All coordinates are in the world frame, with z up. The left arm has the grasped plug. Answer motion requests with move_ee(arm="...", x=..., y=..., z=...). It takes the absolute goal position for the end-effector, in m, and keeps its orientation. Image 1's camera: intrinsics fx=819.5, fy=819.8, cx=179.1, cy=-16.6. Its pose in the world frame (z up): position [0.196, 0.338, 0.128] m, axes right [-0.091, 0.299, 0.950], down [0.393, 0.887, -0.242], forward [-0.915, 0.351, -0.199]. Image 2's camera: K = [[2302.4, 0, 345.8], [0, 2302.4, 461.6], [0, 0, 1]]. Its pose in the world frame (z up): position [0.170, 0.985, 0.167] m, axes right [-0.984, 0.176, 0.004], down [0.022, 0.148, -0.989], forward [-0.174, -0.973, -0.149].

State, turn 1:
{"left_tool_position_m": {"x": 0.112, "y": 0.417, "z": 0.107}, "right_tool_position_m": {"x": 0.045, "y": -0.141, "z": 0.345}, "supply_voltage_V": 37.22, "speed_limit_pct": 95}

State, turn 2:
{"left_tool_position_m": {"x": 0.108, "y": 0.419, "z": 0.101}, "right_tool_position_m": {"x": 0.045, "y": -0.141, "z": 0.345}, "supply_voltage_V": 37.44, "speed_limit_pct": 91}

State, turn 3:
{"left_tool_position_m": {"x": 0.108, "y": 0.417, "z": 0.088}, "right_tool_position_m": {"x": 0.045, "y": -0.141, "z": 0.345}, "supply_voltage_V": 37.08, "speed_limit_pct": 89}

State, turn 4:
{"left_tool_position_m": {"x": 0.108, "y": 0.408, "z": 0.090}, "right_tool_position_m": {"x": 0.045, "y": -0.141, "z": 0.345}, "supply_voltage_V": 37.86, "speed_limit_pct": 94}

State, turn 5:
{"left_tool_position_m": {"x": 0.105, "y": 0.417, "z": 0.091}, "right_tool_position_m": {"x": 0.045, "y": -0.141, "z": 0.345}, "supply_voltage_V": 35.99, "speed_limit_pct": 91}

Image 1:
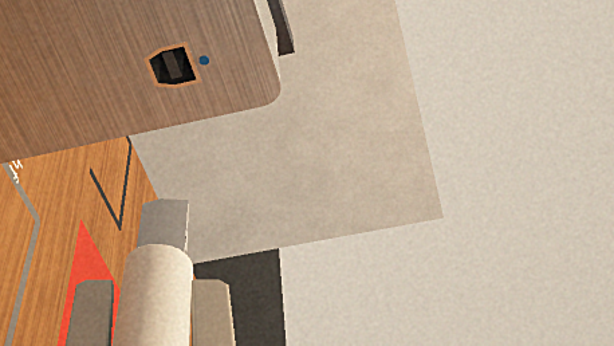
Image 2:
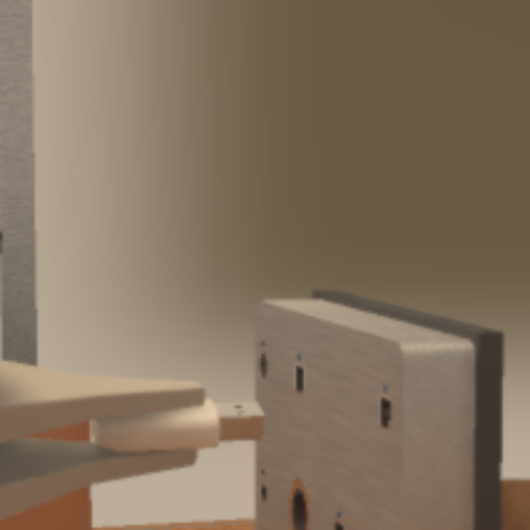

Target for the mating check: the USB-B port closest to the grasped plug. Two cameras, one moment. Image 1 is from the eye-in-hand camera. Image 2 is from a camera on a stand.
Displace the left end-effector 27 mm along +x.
move_ee(arm="left", x=0.132, y=0.417, z=0.091)
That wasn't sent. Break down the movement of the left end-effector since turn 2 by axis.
{"x": -0.003, "y": -0.002, "z": -0.010}
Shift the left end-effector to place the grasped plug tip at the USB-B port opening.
move_ee(arm="left", x=0.071, y=0.408, z=0.091)
